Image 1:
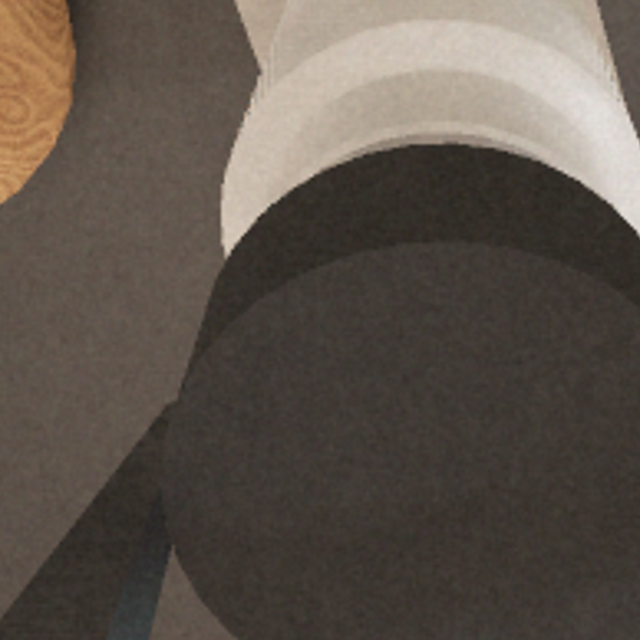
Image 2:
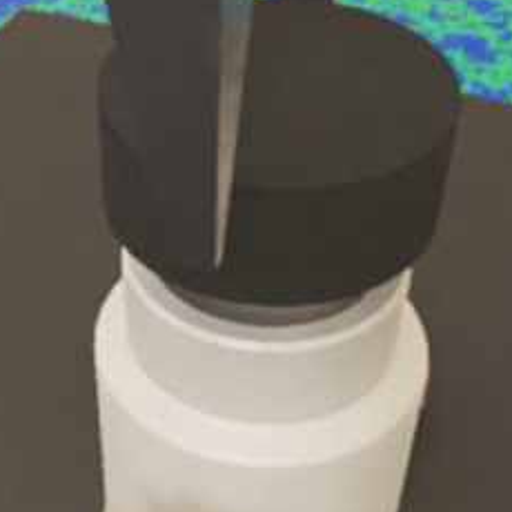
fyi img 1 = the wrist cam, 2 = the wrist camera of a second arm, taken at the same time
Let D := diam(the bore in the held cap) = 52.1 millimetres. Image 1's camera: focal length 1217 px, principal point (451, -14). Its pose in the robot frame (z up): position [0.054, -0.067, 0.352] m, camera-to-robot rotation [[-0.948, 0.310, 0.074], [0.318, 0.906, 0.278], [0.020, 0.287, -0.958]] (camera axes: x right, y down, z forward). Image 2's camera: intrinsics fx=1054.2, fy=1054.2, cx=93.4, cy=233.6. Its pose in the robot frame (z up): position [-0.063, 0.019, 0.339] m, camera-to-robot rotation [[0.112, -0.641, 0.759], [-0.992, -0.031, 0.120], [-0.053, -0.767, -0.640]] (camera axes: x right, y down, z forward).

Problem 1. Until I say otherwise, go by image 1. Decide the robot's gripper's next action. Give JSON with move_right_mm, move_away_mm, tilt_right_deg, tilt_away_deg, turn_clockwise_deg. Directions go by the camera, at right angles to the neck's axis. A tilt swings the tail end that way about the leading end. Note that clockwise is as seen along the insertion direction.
{"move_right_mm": 0.0, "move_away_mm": 0.0, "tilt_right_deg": 0, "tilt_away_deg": 0, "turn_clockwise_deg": 0}
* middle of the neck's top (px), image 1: (439, 308)
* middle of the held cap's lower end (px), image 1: (440, 360)
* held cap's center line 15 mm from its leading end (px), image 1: (442, 443)
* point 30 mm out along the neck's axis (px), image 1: (442, 468)
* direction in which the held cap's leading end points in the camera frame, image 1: [-0.02, -0.29, 0.96]
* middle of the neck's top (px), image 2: (264, 244)
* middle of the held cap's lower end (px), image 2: (267, 194)
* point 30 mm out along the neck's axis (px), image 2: (274, 98)
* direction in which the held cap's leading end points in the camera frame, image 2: [0.05, 0.77, 0.64]
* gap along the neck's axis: 11.1 mm
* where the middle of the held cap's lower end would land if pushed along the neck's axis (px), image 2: (264, 244)
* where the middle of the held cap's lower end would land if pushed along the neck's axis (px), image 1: (439, 308)
